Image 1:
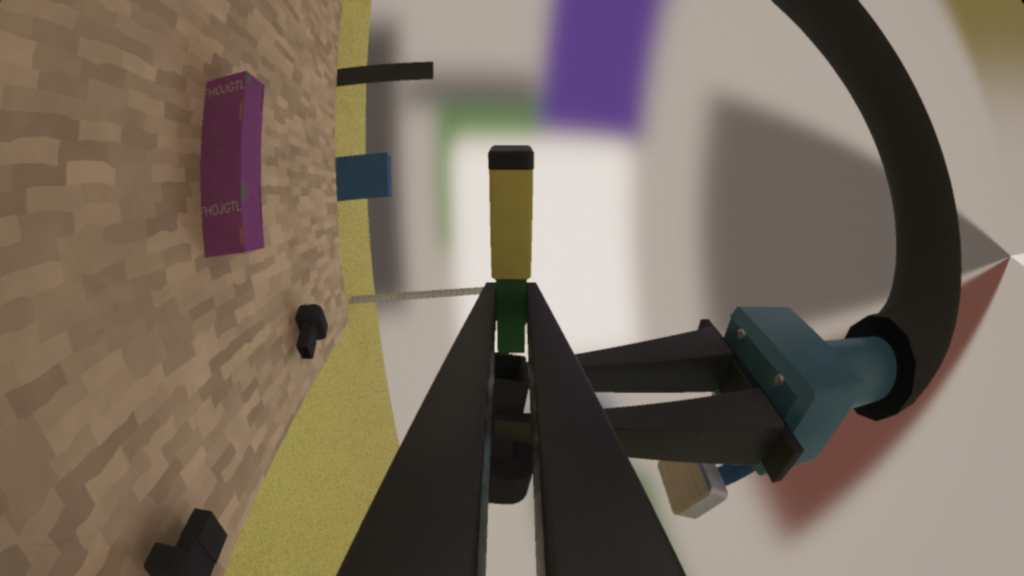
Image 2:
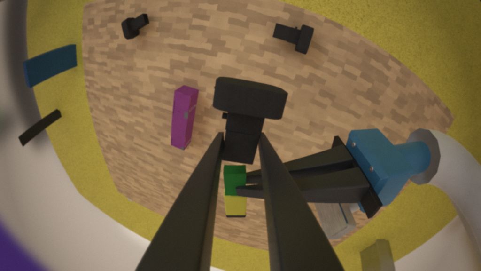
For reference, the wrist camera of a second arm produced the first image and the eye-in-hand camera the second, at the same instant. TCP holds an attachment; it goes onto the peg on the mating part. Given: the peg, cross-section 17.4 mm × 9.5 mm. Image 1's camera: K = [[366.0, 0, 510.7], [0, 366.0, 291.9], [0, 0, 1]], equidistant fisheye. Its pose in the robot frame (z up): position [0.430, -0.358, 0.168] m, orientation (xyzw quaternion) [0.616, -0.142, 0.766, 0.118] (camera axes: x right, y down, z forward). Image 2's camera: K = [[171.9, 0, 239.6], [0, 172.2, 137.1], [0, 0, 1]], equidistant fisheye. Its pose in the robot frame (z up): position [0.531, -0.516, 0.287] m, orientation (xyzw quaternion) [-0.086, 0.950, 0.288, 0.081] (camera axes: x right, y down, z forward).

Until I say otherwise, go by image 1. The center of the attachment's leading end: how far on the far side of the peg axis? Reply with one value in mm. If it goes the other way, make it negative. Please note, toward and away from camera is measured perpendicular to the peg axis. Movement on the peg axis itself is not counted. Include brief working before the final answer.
Image 1: leading end at [509, 367], peg at [511, 338]
Image 2: leading end at [237, 157], peg at [234, 169]
Let g be the gap along the axis, d the offset away from image 1's camera, and s the offset to the right in image 1
s ≈ -0.8 mm
In image 1 it looks 10.7 mm out along the axis: 0.82 g - 0.58 d = 10.7
In image 2 it looks 2.2 mm across the axis (right is positive): -1.0 d - 0.04 s = 2.2
Solving: g = 11.5 mm, d = -2.2 mm
So: -2.2
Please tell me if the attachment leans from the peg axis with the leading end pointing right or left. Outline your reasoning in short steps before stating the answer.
Leading end at [509, 367]
50 mm back along its center line: [491, 461]
If it were straight, that would be at [509, 448]
The difference has a component of 17.2 px left
At about 2.22 px/mm, that's 17.2 / 2.22 = 7.7 mm
Its rear end leans asin(7.7 / 50) = 9° that way, so its leading end points right
So: Right
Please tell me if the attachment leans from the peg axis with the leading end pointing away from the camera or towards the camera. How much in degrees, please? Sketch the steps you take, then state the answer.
Leading end at [509, 367]
50 mm back along its center line: [491, 461]
If it were straight, that would be at [509, 448]
The difference has a component of 14.8 px towards the camera
At about 1.72 px/mm, that's 14.8 / 1.72 = 8.6 mm
Its rear end leans asin(8.6 / 50) = 10° that way, so its leading end points away from the camera
So: Away, 10°
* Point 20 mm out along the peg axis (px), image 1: [511, 380]
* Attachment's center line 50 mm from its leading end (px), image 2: [250, 89]
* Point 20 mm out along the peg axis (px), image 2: [234, 149]
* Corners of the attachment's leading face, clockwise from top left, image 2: [223, 150], [251, 154], [253, 165], [221, 160]
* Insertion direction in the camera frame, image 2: [0.00, 0.82, 0.57]
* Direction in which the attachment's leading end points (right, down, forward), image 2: [-0.17, 0.89, 0.43]
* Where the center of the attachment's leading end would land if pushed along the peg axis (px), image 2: [237, 168]
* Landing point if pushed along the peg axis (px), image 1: [508, 342]
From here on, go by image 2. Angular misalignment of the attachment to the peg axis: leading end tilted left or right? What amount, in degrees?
Left, 10°
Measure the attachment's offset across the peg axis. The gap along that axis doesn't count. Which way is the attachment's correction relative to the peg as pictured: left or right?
Left
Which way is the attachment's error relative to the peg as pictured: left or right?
Right
